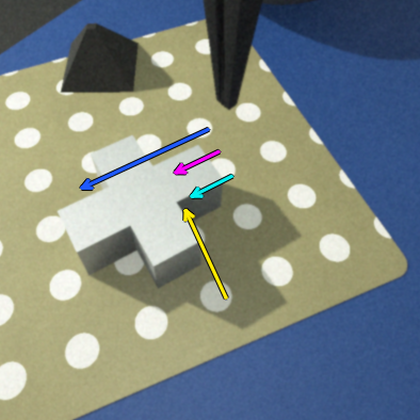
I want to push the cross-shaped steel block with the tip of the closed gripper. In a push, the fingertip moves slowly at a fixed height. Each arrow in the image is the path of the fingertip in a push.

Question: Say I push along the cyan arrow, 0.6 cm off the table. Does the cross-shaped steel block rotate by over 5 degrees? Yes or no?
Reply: No
